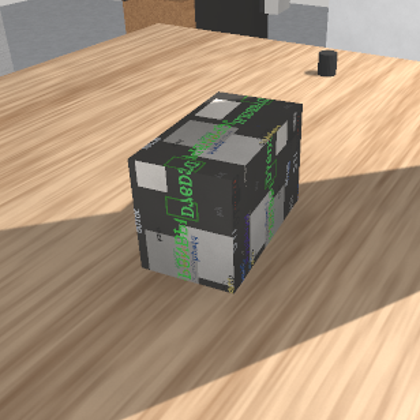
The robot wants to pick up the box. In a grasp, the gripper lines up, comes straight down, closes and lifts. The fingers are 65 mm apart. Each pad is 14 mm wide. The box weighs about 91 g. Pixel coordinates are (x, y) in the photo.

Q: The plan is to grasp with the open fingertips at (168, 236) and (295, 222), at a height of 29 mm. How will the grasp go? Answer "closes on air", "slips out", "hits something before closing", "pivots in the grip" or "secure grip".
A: hits something before closing
